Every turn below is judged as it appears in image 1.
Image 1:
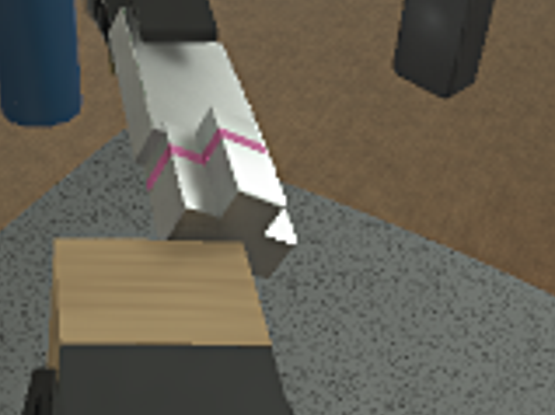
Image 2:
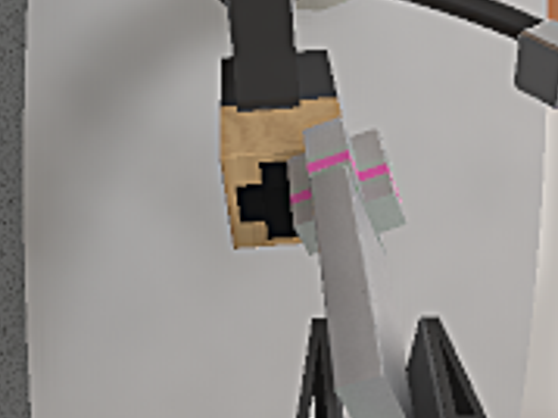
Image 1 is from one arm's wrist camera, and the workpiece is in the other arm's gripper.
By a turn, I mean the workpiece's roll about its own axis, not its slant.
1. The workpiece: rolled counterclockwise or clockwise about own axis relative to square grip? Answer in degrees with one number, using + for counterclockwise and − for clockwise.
-24
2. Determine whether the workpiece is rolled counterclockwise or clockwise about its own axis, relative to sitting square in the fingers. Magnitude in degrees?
24° clockwise
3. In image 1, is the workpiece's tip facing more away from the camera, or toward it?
Toward
